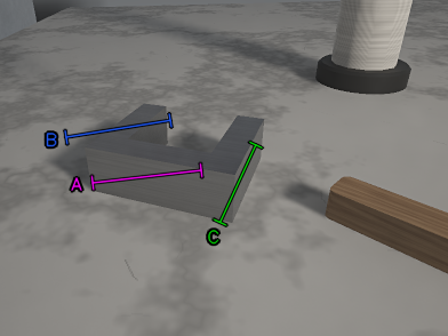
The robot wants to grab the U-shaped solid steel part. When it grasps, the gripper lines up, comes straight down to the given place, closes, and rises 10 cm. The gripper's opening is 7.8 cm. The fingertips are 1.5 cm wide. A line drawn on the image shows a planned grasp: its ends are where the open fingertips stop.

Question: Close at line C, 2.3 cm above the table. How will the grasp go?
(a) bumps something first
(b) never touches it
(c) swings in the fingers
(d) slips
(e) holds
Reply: a
